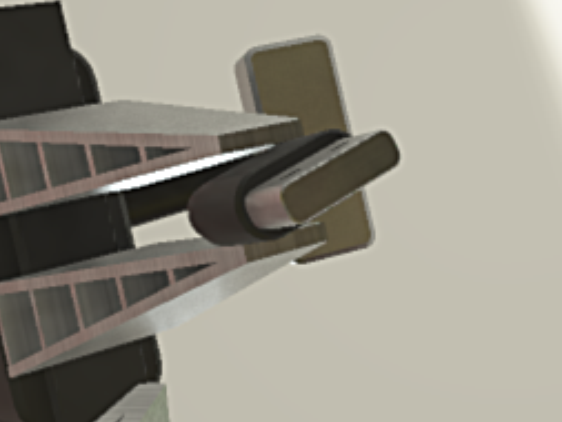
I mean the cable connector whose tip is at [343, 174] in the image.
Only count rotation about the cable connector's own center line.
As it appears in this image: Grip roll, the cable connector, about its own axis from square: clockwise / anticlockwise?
anticlockwise
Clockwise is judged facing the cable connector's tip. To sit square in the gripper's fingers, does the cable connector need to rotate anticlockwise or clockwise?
clockwise
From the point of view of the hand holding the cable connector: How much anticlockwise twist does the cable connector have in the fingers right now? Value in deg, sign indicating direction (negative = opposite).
-15
